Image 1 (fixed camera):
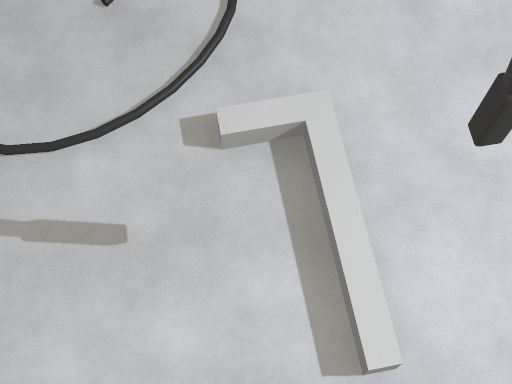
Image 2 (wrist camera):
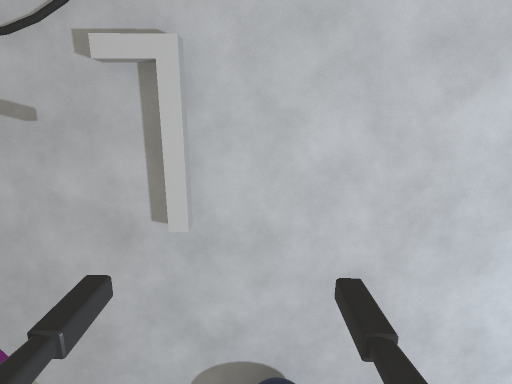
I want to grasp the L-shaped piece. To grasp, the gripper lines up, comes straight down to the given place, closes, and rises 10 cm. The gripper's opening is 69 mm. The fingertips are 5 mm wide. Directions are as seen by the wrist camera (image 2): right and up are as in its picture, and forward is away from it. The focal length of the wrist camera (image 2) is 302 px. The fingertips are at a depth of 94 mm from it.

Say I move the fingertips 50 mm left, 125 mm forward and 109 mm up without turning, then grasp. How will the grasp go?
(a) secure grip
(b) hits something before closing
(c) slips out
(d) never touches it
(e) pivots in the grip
a

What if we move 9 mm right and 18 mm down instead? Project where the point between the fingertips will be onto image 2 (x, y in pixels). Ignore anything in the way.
(254, 346)

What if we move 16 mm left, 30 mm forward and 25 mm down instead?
(193, 324)

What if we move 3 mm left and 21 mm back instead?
(203, 313)
